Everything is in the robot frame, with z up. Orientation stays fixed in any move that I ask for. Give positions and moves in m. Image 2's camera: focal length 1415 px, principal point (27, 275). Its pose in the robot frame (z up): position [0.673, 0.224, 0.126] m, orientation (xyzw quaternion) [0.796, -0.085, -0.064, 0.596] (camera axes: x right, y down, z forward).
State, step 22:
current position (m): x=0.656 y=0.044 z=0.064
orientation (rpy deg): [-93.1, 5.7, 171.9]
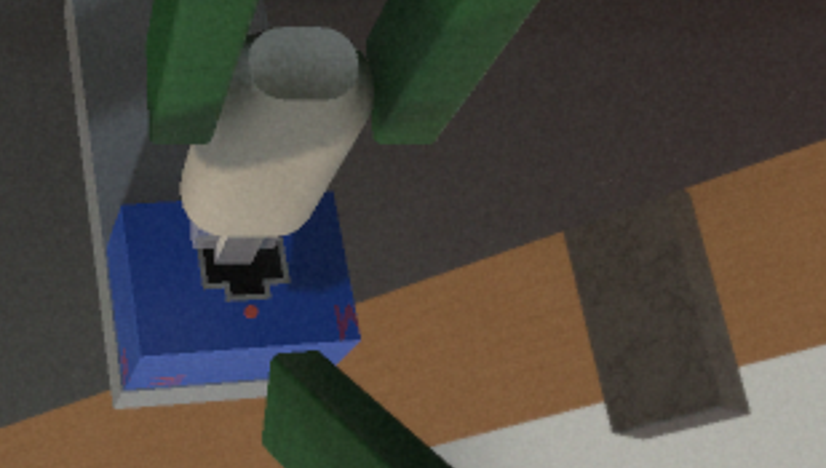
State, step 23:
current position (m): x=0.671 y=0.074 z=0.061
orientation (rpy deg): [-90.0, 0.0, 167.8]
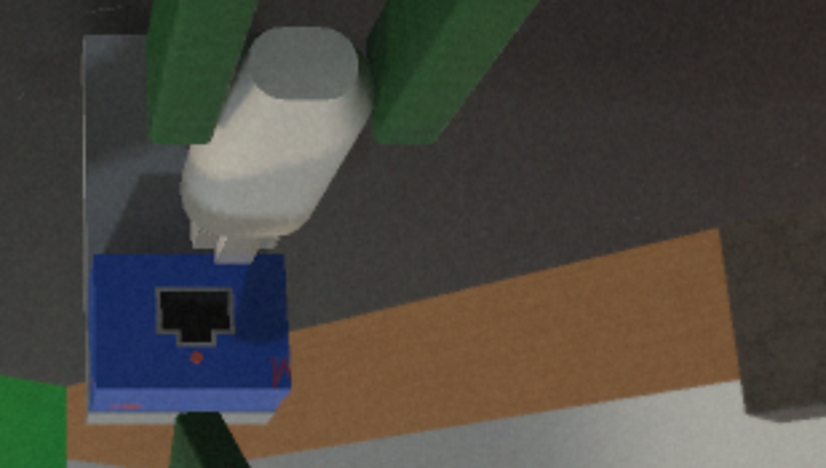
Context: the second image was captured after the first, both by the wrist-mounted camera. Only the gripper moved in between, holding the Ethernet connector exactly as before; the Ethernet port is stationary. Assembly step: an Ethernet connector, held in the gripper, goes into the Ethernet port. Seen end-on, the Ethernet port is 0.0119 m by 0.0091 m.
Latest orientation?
[-90.0, 0.0, 167.8]
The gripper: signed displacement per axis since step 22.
x=0.015 y=0.030 z=-0.003
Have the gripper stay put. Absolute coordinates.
x=0.671 y=0.074 z=0.061
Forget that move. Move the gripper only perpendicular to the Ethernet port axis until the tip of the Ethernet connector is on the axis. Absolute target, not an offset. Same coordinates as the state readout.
x=0.671 y=0.074 z=0.061
